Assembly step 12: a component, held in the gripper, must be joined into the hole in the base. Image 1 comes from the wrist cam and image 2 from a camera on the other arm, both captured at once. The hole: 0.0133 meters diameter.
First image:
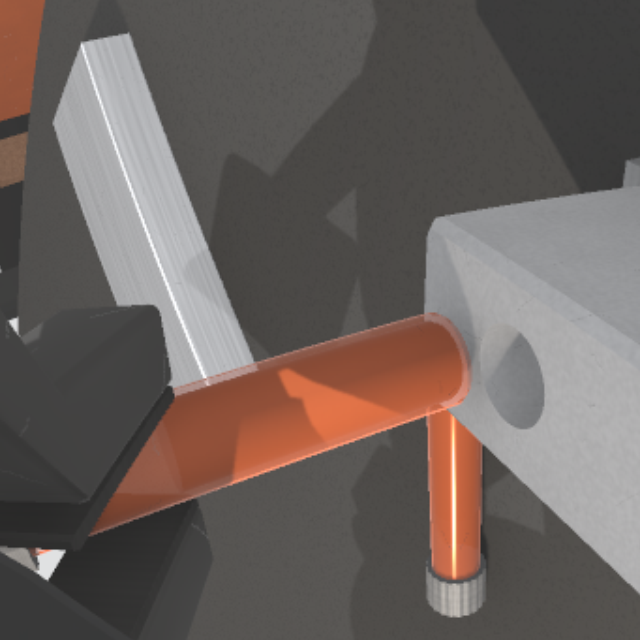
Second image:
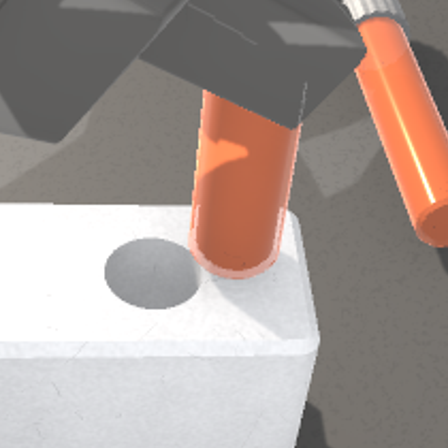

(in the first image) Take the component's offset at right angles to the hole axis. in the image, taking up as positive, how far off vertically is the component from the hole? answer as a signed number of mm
+4.6 mm
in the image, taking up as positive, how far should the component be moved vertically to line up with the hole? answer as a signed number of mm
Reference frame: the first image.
-4.6 mm
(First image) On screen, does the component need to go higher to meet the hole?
No
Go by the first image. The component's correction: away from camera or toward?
Toward the camera.
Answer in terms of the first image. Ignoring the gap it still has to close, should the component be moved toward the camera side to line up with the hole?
Yes
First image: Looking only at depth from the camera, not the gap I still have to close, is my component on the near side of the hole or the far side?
It's on the far side.
